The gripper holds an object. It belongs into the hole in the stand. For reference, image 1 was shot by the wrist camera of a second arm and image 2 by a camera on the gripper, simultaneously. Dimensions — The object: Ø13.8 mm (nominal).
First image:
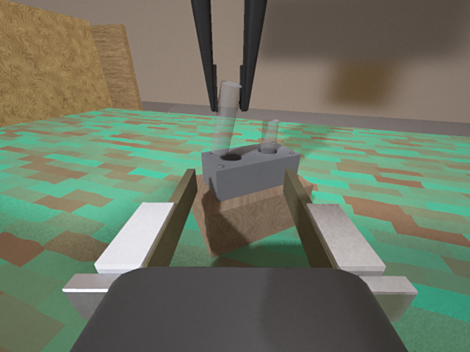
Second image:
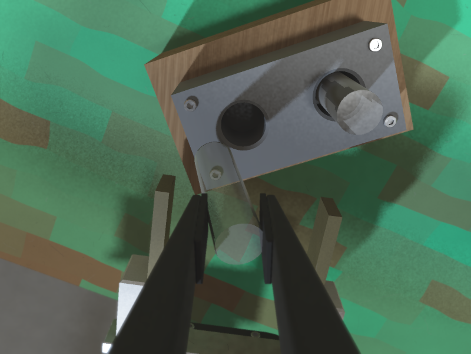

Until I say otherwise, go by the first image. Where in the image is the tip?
[219, 151]
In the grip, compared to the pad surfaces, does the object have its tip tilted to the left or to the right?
Left
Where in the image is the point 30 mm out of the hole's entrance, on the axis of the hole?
[232, 120]
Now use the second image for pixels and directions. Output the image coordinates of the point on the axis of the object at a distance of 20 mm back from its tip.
[222, 186]
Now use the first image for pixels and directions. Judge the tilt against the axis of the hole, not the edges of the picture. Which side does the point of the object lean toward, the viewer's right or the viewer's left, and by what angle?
The viewer's left, 11°
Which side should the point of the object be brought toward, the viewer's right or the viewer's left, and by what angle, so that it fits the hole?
The viewer's right, 11°
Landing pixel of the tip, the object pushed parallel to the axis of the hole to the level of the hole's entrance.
[219, 161]
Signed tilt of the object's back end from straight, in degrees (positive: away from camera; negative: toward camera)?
-8°
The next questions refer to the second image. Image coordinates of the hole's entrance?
[243, 125]
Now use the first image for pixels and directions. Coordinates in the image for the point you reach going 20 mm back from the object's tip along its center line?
[223, 127]
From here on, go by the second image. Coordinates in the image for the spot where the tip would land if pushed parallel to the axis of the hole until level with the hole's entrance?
[214, 150]
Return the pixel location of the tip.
[213, 157]
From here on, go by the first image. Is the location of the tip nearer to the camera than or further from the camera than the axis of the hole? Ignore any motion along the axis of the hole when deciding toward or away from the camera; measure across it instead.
Nearer
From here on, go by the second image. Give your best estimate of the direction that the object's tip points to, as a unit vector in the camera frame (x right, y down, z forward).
[-0.18, -0.51, 0.84]
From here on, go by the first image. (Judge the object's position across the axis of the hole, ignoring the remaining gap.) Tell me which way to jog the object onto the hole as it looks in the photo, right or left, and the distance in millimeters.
Right, 10.3 millimeters
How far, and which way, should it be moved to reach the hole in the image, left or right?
10.3 mm right
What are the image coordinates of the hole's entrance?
[232, 156]
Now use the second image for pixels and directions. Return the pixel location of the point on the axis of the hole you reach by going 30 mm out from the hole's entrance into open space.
[245, 151]
